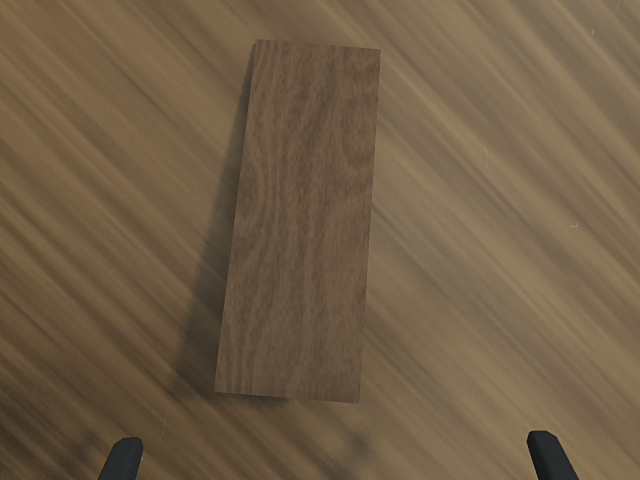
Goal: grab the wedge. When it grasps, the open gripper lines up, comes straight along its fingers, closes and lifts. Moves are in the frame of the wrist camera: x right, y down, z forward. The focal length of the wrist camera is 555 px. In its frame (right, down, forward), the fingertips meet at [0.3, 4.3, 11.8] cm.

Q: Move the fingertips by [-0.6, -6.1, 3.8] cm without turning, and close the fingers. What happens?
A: It's held firmly, and lifts cleanly.
